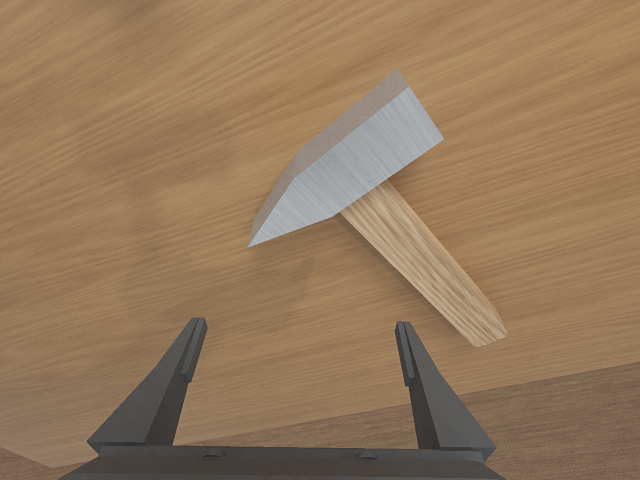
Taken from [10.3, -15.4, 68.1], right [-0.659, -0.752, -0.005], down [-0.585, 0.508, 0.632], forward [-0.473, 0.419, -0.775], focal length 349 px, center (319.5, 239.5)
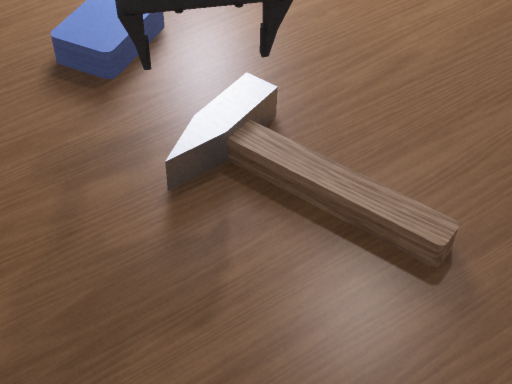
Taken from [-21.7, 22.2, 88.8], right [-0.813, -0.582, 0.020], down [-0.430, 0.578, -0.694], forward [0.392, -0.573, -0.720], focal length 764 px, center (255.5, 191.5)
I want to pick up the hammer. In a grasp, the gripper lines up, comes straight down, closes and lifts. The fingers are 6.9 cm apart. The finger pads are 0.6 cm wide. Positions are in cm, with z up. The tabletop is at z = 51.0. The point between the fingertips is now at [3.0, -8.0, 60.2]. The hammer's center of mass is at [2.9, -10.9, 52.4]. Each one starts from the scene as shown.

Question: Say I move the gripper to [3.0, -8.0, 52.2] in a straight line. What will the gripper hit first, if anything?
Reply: The hammer

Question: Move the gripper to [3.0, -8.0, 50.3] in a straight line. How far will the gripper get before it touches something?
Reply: About 7.2 cm

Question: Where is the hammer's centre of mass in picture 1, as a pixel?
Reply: [351, 174]
